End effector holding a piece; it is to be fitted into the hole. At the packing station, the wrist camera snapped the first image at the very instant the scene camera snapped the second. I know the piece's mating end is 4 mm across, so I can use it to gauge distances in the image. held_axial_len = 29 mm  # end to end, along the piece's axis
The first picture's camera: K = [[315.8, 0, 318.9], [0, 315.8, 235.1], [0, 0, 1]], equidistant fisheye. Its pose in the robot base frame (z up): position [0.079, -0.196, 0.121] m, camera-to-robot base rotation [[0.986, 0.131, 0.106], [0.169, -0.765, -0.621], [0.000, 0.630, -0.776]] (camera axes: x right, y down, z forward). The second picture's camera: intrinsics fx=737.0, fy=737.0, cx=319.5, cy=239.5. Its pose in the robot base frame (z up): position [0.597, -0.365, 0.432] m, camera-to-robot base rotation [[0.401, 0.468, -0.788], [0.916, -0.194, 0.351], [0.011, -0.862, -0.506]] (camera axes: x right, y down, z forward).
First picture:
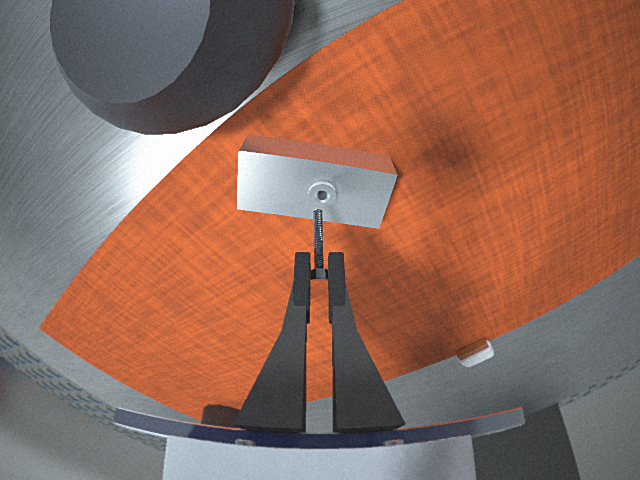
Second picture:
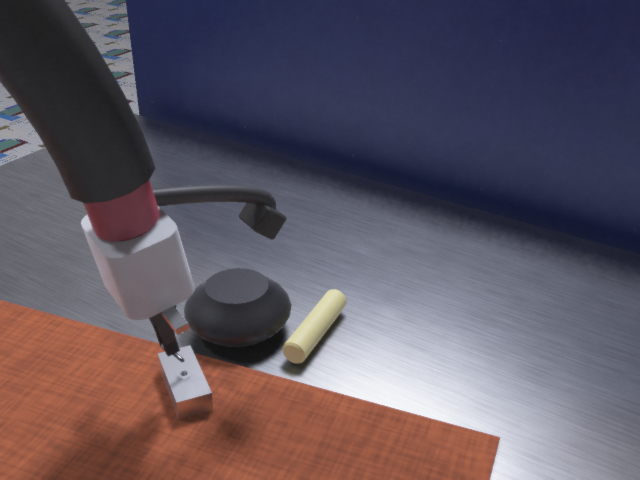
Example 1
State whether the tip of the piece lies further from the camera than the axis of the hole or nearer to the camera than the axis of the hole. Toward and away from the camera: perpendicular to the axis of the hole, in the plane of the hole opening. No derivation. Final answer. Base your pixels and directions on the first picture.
Nearer
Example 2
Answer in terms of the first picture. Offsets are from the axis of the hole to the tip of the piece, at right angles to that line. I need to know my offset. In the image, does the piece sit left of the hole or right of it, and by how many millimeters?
Left of it, 1.9 mm
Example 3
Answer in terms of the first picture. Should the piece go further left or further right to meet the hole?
right
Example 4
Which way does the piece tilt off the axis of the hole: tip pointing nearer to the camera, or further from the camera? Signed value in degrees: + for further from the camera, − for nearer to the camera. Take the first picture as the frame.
-32
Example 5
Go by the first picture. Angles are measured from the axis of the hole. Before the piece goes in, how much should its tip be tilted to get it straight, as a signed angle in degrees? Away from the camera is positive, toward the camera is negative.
+32°
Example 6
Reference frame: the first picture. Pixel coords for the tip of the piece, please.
[317, 210]
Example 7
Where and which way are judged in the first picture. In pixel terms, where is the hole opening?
[322, 196]
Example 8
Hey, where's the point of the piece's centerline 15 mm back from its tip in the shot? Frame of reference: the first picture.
[318, 245]
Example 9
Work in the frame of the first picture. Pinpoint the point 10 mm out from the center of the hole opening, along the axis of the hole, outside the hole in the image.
[322, 209]
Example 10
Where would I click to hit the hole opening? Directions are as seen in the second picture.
[184, 373]
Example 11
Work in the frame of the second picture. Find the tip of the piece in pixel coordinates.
[182, 360]
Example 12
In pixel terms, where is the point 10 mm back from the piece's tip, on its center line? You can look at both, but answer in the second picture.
[176, 355]
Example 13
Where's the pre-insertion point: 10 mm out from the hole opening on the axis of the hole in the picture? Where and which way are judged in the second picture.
[183, 364]
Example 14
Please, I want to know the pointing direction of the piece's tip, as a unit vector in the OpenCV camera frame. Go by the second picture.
[0.43, 0.57, 0.70]
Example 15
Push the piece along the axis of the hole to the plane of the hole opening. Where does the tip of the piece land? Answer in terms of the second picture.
[184, 371]
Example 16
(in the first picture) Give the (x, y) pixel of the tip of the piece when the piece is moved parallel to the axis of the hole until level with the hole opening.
[317, 194]
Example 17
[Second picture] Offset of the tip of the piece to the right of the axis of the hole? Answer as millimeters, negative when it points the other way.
0.2
